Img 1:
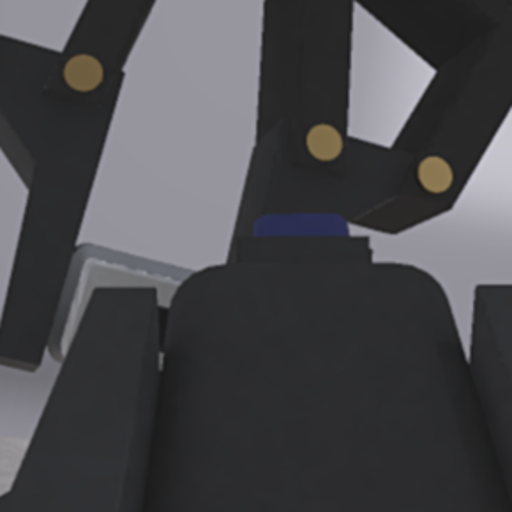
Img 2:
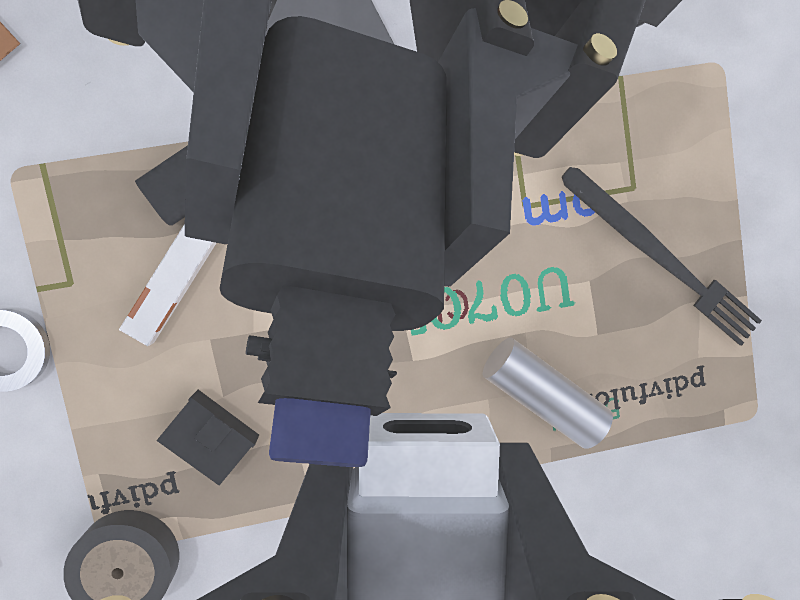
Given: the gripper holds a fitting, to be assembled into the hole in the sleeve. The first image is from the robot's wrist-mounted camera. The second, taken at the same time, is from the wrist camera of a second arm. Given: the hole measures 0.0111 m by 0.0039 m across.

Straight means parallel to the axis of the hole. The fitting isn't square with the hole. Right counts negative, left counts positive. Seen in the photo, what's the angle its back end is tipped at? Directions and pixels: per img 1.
10°

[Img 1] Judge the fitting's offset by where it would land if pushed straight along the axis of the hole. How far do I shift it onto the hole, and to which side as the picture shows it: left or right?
15.9 mm to the left

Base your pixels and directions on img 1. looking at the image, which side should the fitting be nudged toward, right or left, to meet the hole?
left

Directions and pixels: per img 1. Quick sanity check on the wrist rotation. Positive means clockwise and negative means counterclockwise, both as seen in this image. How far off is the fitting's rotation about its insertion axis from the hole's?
-18°

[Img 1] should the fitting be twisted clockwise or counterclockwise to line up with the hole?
clockwise

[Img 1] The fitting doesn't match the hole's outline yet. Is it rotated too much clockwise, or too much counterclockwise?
It's rotated too much counterclockwise.

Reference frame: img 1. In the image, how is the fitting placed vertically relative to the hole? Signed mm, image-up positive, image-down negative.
+10.6 mm

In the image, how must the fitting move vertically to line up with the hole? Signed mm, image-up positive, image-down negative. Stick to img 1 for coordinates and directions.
-10.6 mm

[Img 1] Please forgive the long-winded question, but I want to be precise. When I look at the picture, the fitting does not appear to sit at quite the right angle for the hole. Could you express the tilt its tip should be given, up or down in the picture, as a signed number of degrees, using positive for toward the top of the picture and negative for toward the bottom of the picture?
-31°
